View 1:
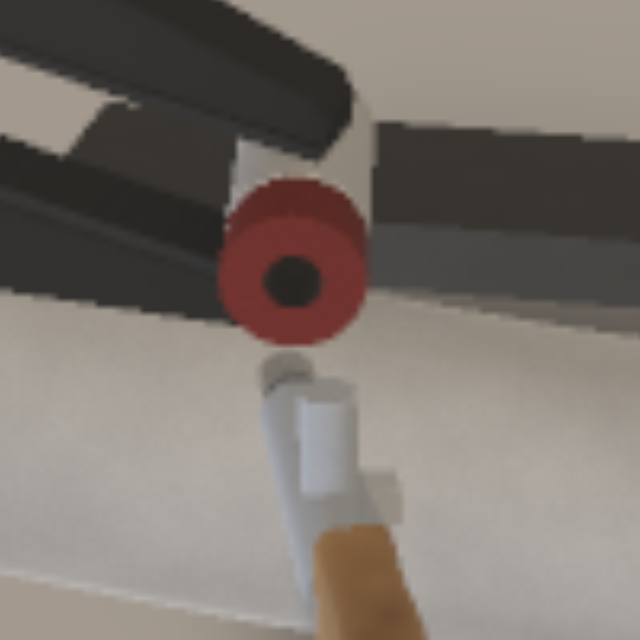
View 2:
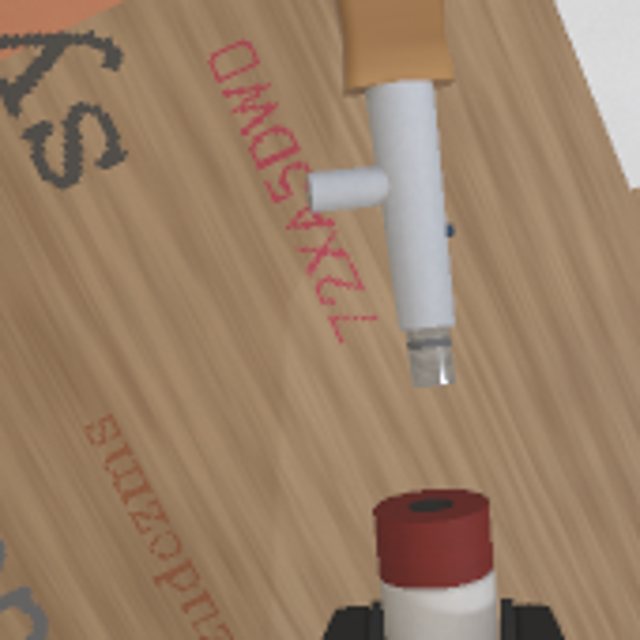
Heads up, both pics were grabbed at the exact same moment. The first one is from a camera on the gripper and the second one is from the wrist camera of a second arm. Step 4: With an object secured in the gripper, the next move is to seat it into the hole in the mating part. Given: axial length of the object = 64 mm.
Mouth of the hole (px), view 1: x=292, y=282
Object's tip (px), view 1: x=285, y=374
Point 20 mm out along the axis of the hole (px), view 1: x=278, y=438
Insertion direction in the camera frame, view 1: [-0.01, -0.46, 0.89]
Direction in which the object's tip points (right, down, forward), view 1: [-0.21, -0.45, 0.87]
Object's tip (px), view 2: x=434, y=385
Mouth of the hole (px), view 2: x=431, y=505
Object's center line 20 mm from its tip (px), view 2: x=406, y=149
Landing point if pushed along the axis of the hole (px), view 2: x=443, y=503
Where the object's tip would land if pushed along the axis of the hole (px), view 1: x=293, y=296
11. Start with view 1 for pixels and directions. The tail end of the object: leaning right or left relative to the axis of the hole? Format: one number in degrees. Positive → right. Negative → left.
11
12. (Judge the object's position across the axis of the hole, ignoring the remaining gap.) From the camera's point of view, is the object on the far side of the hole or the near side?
The far side
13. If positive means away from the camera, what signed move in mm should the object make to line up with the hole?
-1 mm
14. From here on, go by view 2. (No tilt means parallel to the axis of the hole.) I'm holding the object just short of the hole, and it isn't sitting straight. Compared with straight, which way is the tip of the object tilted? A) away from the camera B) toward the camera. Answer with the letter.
B
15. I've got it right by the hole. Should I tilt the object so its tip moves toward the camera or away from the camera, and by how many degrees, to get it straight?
Tip away from the camera, 11°
